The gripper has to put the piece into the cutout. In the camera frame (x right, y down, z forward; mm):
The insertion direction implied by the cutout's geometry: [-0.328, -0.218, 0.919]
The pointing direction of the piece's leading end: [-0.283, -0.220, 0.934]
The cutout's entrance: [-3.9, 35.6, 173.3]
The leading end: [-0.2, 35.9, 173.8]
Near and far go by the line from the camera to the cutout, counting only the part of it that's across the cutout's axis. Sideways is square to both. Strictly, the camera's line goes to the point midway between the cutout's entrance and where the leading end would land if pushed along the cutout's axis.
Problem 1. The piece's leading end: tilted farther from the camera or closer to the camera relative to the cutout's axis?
farther
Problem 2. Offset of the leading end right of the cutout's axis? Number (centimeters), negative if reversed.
0.28
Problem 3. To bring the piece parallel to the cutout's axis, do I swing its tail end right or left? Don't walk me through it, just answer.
right
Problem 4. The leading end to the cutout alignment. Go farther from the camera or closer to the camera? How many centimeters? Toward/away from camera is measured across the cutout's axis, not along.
0.24 cm closer
